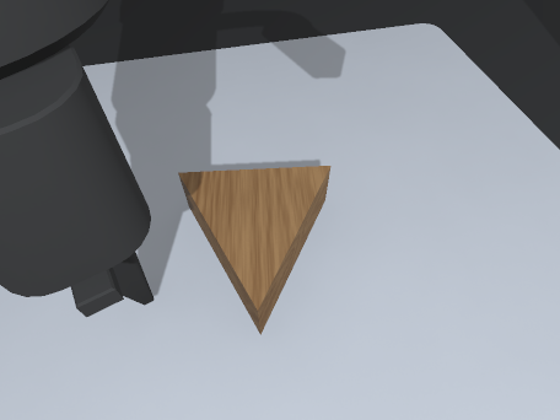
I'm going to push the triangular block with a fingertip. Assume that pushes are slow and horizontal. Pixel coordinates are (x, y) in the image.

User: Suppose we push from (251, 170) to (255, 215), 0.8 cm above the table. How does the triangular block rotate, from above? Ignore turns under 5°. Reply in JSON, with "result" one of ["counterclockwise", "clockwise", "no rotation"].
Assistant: {"result": "no rotation"}
